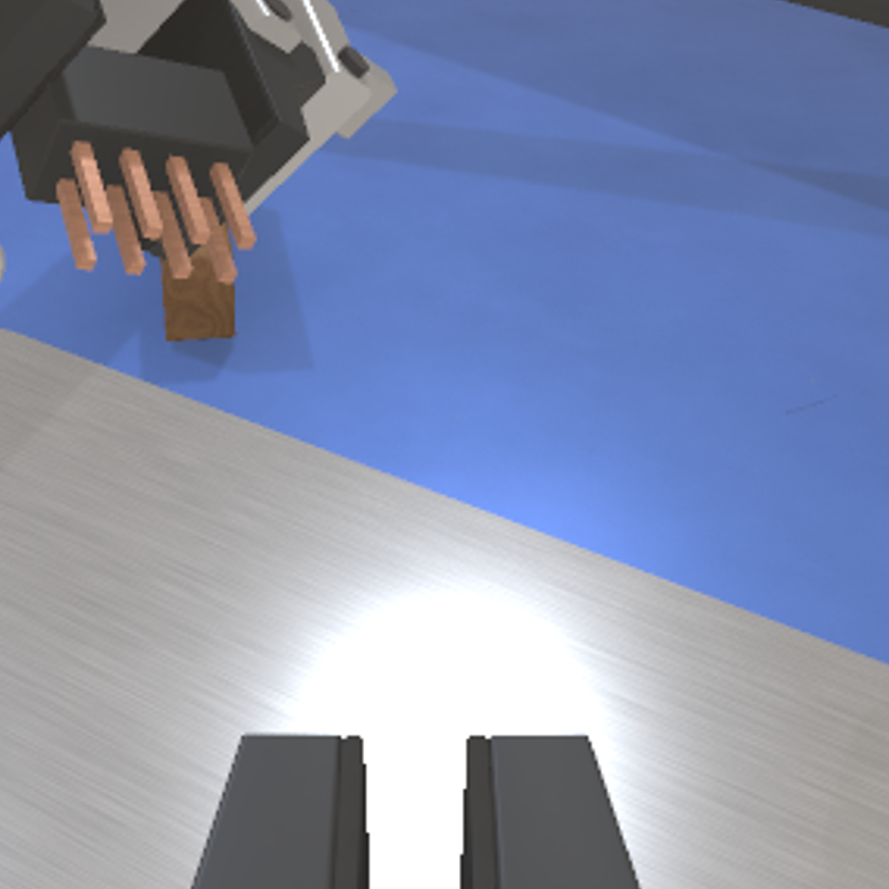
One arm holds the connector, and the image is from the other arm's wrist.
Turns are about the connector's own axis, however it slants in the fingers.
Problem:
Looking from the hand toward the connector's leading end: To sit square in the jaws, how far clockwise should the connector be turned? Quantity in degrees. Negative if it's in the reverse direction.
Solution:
-19
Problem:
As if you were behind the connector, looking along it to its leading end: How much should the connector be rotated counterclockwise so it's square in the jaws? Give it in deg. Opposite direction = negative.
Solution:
19
